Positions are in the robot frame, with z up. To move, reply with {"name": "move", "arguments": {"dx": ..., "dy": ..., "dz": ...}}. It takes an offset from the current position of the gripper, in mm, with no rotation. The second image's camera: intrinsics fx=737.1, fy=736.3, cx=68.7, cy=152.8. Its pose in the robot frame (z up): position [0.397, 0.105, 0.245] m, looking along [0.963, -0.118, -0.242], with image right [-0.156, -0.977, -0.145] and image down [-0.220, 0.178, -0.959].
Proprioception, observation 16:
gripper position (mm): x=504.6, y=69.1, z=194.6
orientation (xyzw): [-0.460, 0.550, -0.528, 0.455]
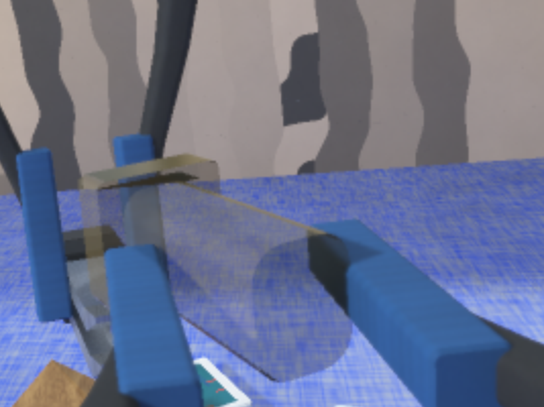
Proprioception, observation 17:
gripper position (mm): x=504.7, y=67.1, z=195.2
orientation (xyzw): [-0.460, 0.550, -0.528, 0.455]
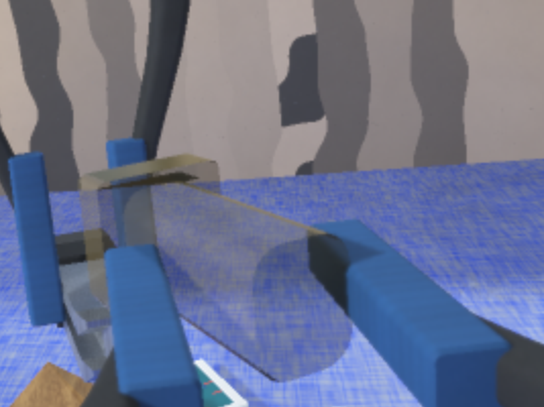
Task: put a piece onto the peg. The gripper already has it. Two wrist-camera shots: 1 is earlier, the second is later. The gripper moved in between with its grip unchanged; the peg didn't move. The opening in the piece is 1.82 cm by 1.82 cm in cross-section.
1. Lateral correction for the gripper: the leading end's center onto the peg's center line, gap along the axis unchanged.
{"name": "move", "arguments": {"dx": -2.8, "dy": 6.2, "dz": -29.7}}
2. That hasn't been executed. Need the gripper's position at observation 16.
x=504.6, y=69.1, z=194.6
